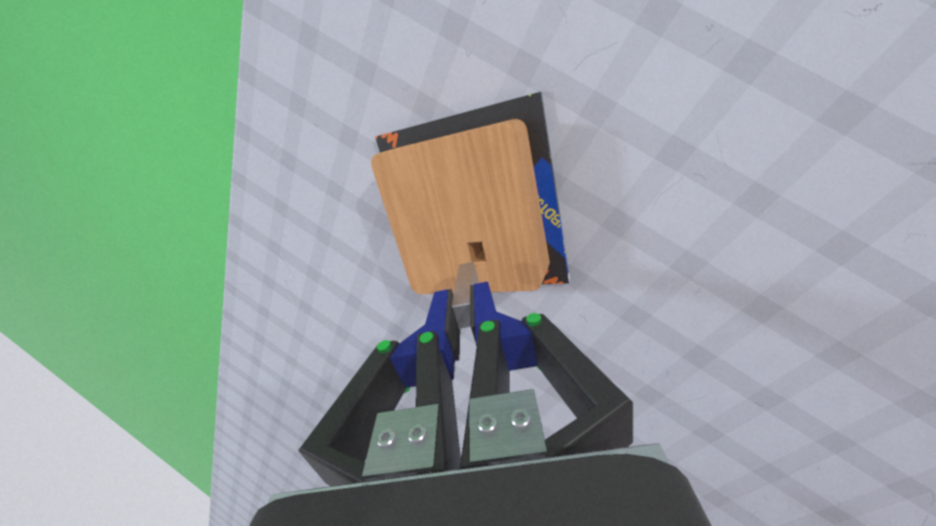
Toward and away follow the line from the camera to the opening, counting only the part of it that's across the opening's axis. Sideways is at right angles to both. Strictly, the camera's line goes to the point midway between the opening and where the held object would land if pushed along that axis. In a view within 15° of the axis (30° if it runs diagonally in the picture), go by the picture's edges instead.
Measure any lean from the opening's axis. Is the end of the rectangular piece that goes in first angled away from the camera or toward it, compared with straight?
away
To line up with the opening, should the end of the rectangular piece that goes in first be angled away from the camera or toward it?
toward
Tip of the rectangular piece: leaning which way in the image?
Left
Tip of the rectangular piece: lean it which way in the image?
Right
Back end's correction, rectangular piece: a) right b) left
b
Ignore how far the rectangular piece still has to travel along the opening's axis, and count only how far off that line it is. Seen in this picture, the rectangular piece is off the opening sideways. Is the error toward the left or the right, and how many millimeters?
Toward the right, 3.3 mm
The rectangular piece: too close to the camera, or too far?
Too far
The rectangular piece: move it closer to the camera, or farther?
Closer
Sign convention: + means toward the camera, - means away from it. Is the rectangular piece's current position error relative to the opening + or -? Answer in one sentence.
The error is -.
